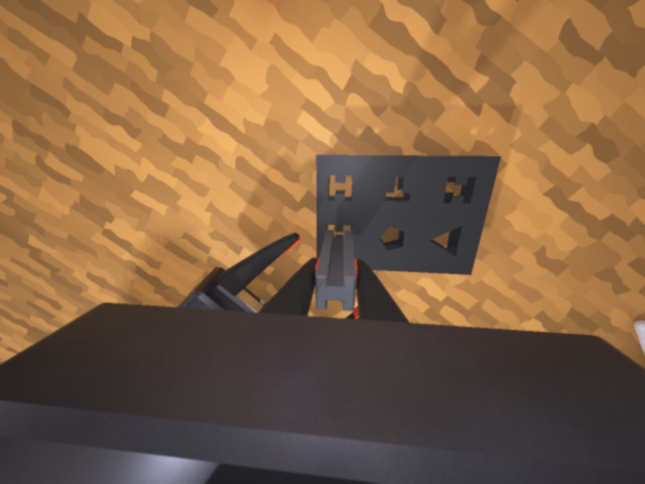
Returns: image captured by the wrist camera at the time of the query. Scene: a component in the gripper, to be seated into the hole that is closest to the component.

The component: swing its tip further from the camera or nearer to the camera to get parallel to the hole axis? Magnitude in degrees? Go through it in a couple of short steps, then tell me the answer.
If it were straight, the component would be seen about 20° from end-on
It's seen about 20° from end-on
Its back end leans 20 - 20 = 0°
Answer: 0°

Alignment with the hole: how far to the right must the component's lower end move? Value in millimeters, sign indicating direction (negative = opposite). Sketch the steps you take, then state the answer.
Tip at (338, 241), hole at (338, 237)
Gap along the axis ≈ 10.8 mm
Pushed straight in, it lands at (338, 237)
Its miss has a component of 0.1 px to the right
Scale that way ≈ 1.14 px/mm
Offset = 0.1 / 1.14 = 0.1 mm
Answer: -0.1

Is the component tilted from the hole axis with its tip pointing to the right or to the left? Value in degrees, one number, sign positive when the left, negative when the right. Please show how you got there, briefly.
Tip at (338, 241)
50 mm back along its center line: (336, 268)
If it were straight, that would be at (335, 268)
The difference has a component of 0.9 px to the right
At about 1.56 px/mm, that's 0.9 / 1.56 = 0.6 mm
Its back end leans asin(0.6 / 50) = 1° that way, so its tip points to the left
Answer: +1

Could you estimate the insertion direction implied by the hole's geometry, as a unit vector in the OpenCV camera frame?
[0.10, -0.34, 0.93]

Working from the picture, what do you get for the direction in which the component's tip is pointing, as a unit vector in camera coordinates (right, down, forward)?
[0.08, -0.34, 0.93]

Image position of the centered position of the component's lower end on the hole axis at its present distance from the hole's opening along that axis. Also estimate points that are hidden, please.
(338, 241)
